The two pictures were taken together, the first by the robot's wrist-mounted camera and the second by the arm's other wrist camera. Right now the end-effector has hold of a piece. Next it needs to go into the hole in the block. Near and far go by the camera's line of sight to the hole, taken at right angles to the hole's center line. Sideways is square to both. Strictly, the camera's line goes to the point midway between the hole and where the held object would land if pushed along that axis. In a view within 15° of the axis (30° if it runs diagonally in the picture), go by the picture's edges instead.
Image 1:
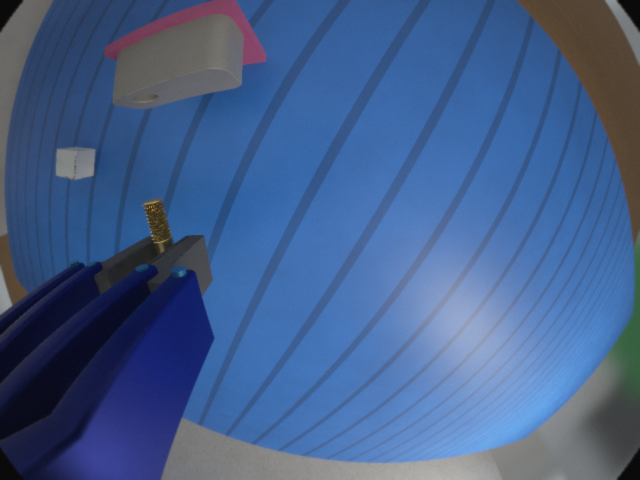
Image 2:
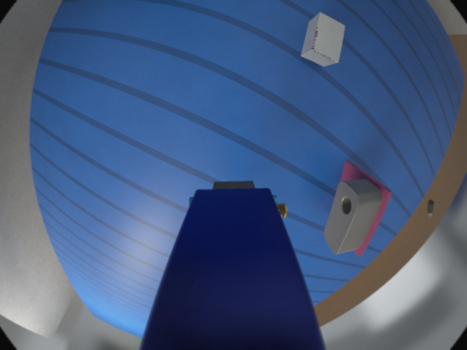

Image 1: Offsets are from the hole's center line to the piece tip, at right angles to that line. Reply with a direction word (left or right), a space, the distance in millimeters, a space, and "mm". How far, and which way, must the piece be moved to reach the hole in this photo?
left 1.0 mm
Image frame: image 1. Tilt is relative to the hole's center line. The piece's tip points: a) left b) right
a
